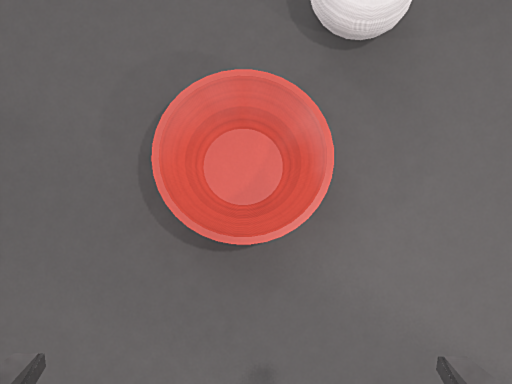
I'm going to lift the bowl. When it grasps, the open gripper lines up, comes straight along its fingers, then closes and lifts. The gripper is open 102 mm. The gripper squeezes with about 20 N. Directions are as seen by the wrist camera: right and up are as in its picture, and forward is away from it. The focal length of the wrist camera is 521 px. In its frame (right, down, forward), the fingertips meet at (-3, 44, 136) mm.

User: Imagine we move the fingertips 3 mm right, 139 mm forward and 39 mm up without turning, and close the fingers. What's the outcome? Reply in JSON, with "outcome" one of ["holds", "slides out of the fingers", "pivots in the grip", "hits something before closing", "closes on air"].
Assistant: {"outcome": "slides out of the fingers"}

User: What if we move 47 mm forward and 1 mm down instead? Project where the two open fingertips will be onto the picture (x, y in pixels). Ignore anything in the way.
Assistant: (99, 318) and (390, 321)

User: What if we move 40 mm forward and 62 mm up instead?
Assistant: (93, 137) and (395, 142)

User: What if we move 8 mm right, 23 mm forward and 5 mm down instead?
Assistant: (103, 351) and (437, 354)

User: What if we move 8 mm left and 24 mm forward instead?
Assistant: (49, 334) and (382, 337)

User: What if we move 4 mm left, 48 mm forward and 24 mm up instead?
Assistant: (89, 245) and (378, 249)
